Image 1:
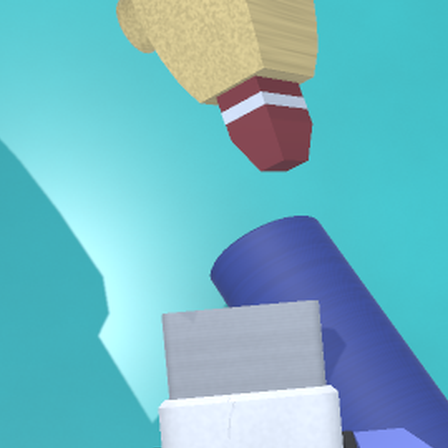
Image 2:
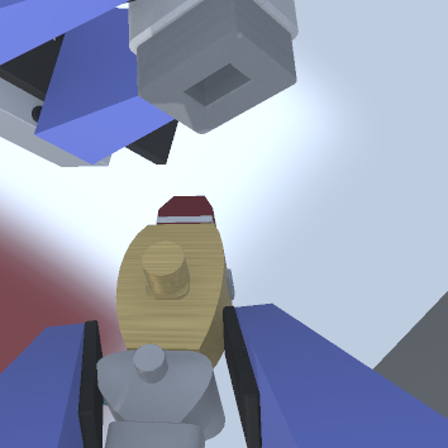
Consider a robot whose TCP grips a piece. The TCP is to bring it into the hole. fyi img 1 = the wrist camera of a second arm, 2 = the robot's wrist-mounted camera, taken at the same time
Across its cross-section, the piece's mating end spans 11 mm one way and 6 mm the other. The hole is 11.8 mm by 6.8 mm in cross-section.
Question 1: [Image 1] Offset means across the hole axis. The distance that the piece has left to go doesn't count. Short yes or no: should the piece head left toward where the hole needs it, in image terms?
Yes
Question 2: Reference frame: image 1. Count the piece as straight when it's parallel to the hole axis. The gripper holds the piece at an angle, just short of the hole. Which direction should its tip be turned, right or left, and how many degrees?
Left, 14 degrees
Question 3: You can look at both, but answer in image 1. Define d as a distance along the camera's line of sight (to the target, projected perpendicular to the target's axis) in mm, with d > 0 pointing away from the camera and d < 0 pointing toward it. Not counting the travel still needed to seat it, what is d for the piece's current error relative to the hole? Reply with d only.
-14
